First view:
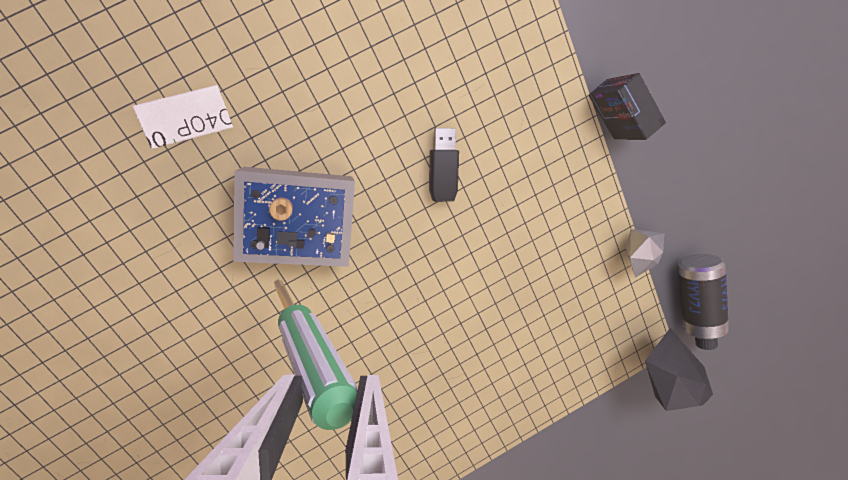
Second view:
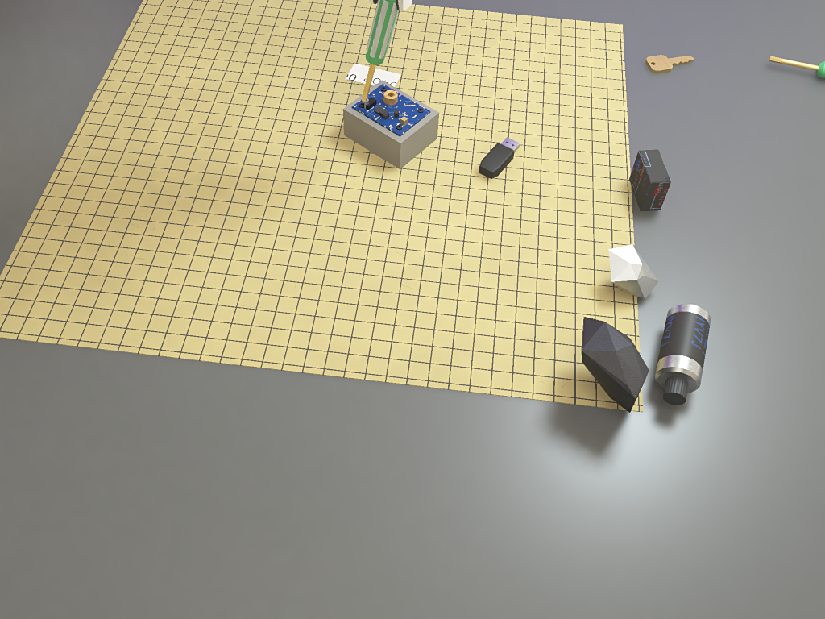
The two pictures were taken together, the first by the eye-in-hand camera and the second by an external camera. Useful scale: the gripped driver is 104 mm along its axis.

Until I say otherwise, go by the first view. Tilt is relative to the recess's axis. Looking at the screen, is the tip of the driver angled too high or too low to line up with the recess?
Too high

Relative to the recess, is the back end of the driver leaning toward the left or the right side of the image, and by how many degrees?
Toward the right side, 14 degrees

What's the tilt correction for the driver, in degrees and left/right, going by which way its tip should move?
14° right

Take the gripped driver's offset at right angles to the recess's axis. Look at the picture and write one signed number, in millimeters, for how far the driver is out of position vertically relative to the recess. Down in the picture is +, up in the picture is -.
+31.9 mm

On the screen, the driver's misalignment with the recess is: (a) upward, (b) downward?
(b) downward
